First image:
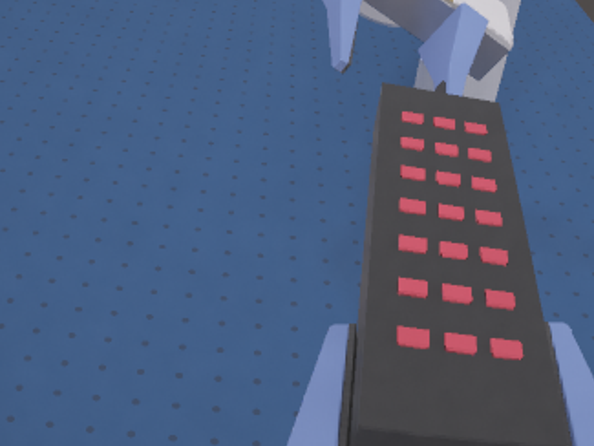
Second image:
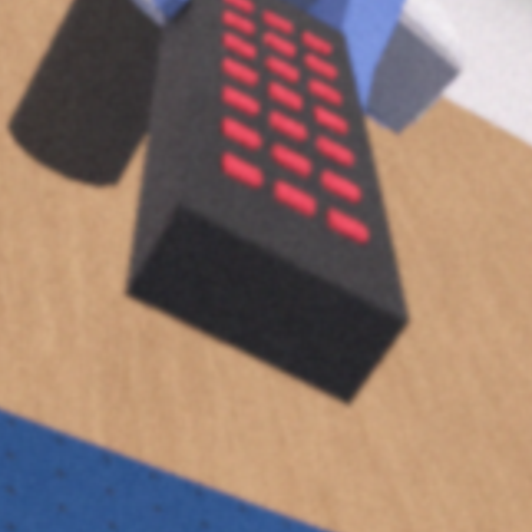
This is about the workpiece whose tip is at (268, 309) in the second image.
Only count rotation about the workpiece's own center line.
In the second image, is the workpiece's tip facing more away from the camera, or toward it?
Toward
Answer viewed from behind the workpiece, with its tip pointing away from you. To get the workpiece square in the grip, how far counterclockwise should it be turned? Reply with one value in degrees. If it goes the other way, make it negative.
11
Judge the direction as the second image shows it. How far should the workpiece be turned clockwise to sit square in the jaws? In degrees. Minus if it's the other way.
11
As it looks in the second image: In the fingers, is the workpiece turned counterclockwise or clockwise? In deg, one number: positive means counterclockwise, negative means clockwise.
11
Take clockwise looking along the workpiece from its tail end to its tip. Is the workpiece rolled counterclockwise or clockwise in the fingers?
Clockwise
